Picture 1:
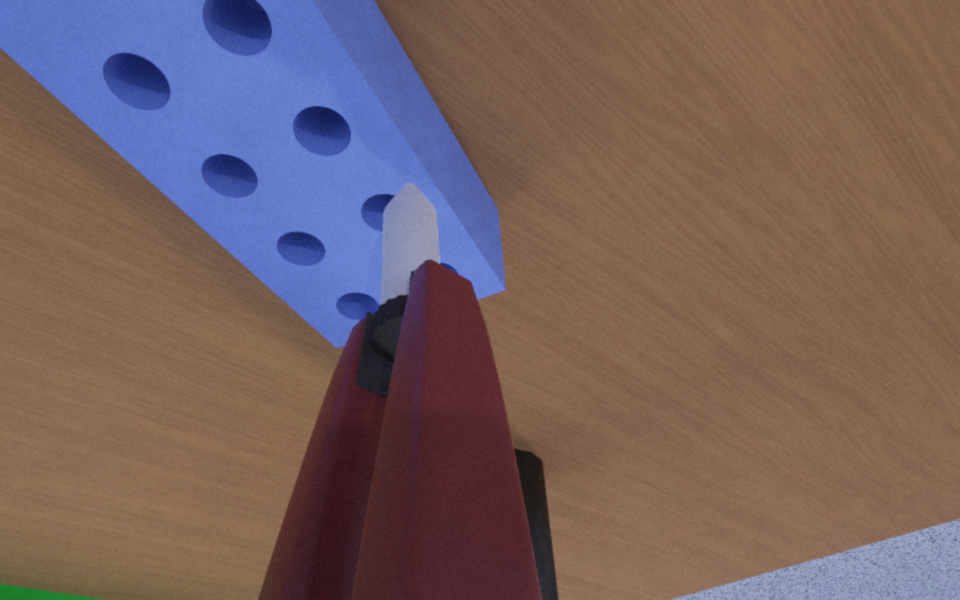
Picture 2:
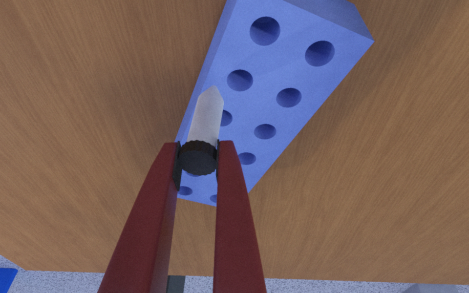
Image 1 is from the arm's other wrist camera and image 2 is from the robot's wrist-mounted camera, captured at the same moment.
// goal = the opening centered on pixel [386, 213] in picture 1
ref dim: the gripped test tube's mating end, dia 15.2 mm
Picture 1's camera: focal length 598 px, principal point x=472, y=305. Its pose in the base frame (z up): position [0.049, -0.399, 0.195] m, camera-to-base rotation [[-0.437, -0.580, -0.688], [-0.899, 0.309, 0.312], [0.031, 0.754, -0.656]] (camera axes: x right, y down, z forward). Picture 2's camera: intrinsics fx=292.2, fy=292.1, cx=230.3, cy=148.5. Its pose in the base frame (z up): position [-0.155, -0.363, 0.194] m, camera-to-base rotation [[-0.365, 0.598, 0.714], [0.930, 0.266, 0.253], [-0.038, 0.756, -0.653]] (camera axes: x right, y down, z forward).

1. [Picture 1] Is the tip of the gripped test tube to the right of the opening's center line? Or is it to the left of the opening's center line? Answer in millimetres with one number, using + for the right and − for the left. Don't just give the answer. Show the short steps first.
Tip at x=409, y=187, opening at x=386, y=213
Gap along the axis ≈ 4.0 mm
Pushed straight in, it lands at x=410, y=179
Its miss has a component of 21.1 px to the right
Scale that way ≈ 3.22 px/mm
Offset = 21.1 / 3.22 = 6.6 mm
Final answer: 6.6
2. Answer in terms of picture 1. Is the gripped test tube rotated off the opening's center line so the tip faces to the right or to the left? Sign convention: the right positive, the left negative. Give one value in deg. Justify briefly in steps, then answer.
Tip at x=409, y=187
30 mm back along its center line: x=411, y=255
If it were straight, that would be at x=405, y=257
The difference has a component of 5.3 px to the right
At about 3.75 px/mm, that's 5.3 / 3.75 = 1.4 mm
Its rear end leans asin(1.4 / 30) = 3° that way, so its tip points to the left
Final answer: -3
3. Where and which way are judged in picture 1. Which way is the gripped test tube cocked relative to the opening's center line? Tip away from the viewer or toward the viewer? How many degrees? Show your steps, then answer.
Tip at x=409, y=187
30 mm back along its center line: x=411, y=255
If it were straight, that would be at x=405, y=257
The difference has a component of 2.7 px toward the viewer
At about 2.67 px/mm, that's 2.7 / 2.67 = 1.0 mm
Its rear end leans asin(1.0 / 30) = 2° that way, so its tip points away from the viewer
Final answer: Away, 2°
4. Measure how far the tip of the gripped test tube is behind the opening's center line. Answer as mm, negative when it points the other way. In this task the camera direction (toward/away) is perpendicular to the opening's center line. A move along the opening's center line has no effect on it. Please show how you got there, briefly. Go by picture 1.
Picture 1: tip at x=409, y=187, opening at x=386, y=213
Picture 2: tip at x=213, y=87, opening at x=239, y=80
Let g be the gap along the axis, d the offset away from picture 1's camera, and s the offset to the right in picture 1
s ≈ 6.6 mm
In picture 1 it looks -8.5 mm out along the axis: 0.65 g + 0.76 d - 0.02 s = -8.5
In picture 2 it looks 4.5 mm out along the axis: 0.59 g - 0.45 d - 0.67 s = 4.5
Solving: g = 4.1 mm, d = -14.5 mm
Final answer: -14.5
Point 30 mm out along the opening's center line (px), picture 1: x=379, y=281
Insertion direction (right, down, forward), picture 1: [-0.03, -0.75, 0.66]
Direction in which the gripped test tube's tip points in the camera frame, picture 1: [-0.08, -0.73, 0.67]
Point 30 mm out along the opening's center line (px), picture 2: x=238, y=114
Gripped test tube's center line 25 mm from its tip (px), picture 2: x=207, y=115
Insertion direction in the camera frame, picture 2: [0.04, -0.76, 0.65]
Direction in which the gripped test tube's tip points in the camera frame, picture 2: [0.09, -0.74, 0.67]
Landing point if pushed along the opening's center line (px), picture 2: x=214, y=83
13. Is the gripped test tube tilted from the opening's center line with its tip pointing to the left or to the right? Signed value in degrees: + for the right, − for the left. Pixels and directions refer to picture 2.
3
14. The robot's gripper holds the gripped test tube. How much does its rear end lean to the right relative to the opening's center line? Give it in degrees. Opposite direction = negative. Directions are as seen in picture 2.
-3
